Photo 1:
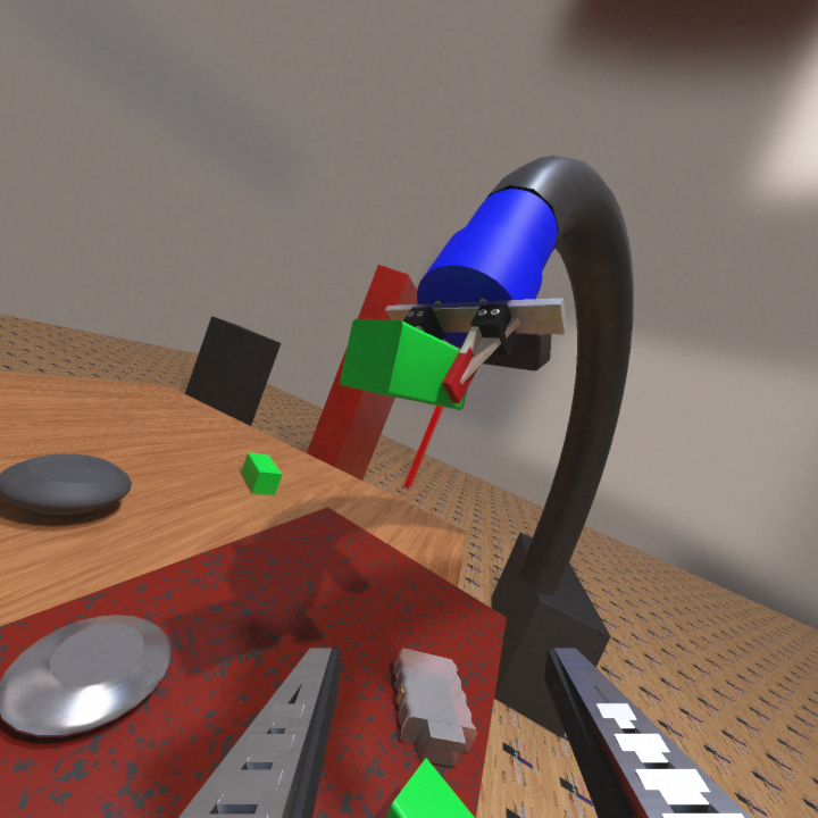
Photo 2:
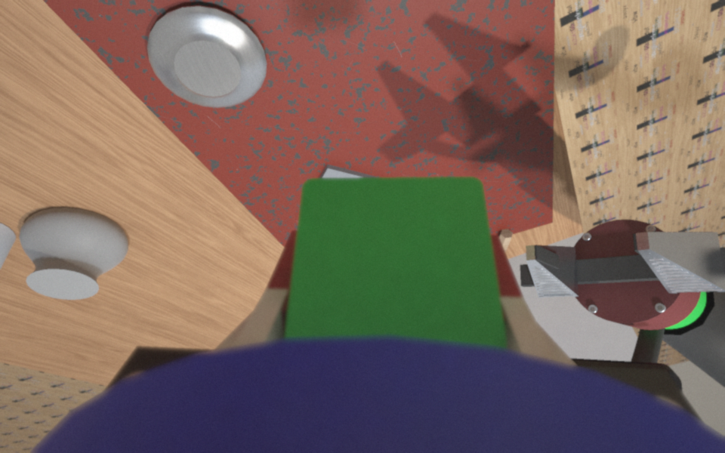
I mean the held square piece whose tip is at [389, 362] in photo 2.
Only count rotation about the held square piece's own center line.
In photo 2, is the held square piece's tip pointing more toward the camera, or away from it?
away
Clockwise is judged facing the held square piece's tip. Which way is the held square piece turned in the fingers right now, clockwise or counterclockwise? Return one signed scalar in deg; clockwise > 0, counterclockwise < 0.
2
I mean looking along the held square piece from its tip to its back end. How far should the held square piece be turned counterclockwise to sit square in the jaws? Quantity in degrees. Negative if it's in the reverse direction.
2
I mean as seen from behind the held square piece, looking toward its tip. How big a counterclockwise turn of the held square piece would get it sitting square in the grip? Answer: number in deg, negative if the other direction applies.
-2
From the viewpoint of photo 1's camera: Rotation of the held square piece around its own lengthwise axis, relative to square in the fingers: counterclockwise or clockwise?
clockwise
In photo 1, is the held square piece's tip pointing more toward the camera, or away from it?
toward
